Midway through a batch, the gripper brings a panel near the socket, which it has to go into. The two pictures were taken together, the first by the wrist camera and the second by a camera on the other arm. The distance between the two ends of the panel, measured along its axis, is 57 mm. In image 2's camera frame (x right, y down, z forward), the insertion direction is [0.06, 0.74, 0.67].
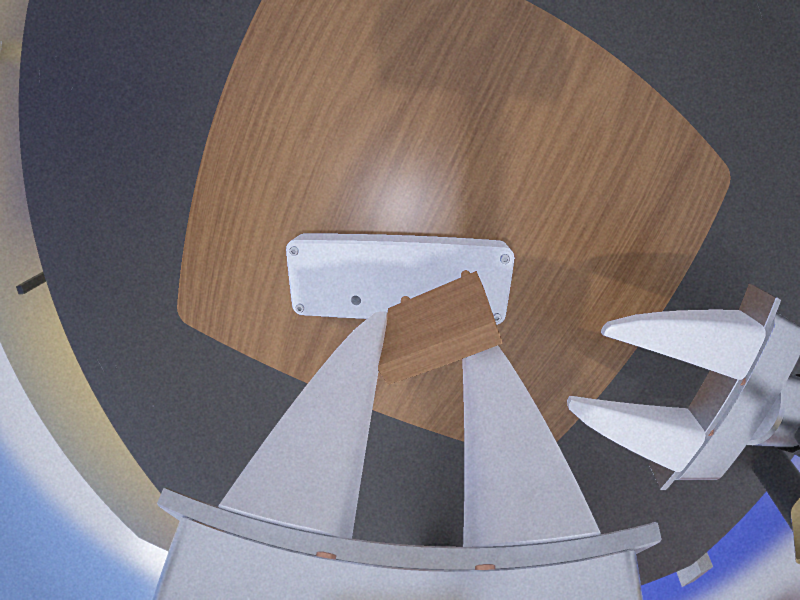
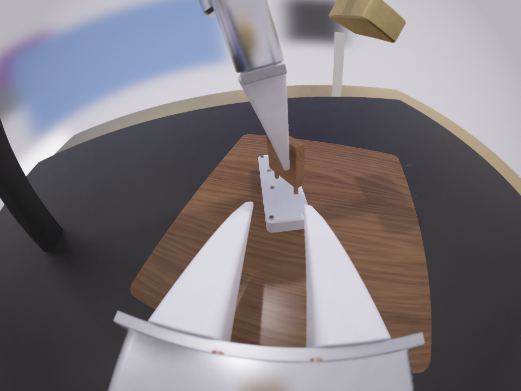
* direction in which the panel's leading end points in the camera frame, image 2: [0.10, 0.73, 0.67]
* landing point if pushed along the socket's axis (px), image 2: (285, 191)
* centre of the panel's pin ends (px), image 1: (435, 287)
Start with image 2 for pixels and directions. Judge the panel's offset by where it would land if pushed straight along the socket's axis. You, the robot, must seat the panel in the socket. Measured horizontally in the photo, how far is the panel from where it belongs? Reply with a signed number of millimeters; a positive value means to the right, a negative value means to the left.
+16.8 mm
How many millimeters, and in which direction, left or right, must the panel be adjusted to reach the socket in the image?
16.8 mm, left
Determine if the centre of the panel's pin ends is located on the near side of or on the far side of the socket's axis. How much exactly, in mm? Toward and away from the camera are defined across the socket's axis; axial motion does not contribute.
near side, 23.4 mm
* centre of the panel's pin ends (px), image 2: (286, 185)
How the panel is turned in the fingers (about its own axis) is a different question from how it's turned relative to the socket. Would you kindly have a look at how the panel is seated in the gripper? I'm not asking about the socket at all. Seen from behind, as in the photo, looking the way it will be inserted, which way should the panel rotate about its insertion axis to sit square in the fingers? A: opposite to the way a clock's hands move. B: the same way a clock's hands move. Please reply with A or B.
B
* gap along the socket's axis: 9.1 mm
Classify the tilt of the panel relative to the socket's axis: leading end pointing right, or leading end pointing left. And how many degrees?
right, 2°
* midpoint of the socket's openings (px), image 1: (385, 301)
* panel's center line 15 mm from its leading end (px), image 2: (285, 173)
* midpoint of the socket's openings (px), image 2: (270, 178)
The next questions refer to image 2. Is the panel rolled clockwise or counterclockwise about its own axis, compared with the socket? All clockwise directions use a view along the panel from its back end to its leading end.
counterclockwise
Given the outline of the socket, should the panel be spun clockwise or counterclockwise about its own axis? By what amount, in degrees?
clockwise, 28°
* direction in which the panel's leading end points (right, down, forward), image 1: [0.07, -0.45, 0.89]
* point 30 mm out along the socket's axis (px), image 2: (269, 156)
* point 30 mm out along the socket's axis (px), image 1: (378, 329)
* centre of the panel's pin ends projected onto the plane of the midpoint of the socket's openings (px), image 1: (434, 280)
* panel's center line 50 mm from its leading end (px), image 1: (437, 344)
